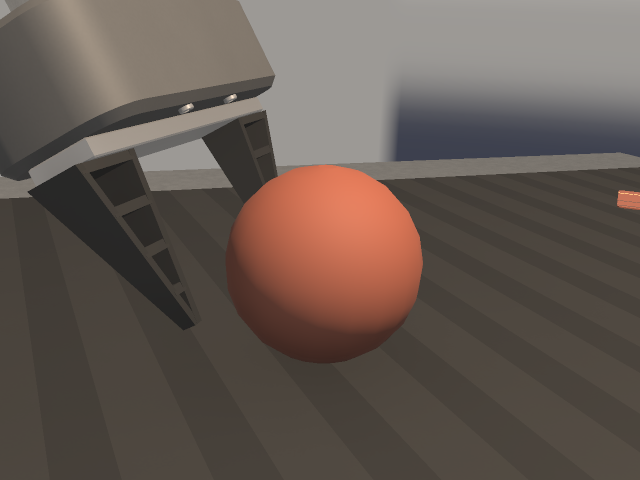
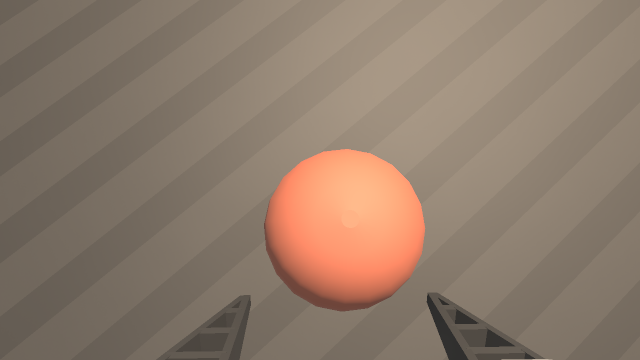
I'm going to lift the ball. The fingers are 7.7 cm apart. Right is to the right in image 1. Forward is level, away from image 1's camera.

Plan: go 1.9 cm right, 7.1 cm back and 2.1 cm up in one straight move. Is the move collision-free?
No
